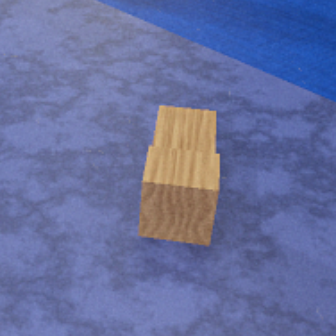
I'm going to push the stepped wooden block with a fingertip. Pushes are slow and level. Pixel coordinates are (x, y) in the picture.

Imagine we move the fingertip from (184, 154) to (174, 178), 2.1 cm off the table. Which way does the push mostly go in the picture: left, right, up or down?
down

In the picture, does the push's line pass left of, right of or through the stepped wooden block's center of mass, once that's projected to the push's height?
Through it

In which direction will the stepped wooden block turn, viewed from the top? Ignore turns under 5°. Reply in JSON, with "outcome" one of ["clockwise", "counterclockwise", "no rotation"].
{"outcome": "no rotation"}
